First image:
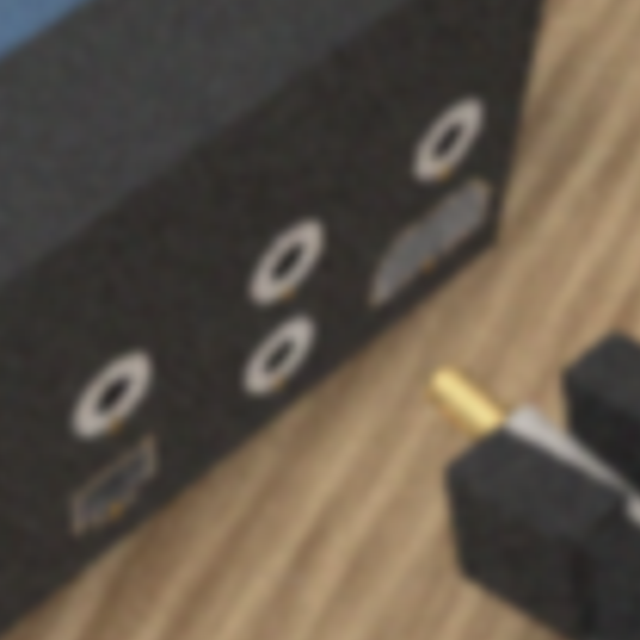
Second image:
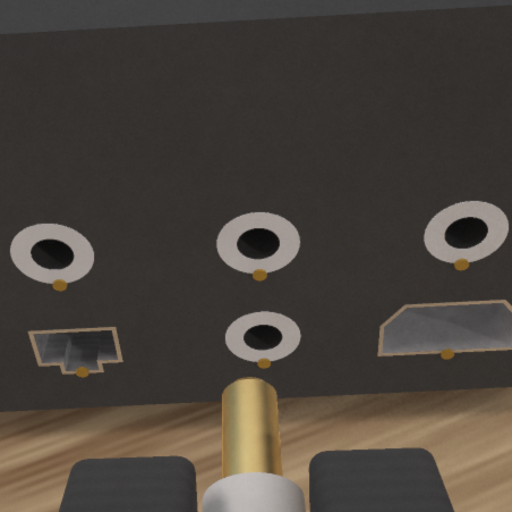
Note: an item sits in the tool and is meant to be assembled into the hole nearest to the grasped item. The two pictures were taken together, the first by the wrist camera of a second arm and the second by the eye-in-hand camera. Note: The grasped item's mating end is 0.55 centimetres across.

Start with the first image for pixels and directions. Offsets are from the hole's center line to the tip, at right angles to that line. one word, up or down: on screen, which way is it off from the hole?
up

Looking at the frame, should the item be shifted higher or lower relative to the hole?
Lower

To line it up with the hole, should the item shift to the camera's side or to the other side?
the other side

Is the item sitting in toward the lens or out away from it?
in
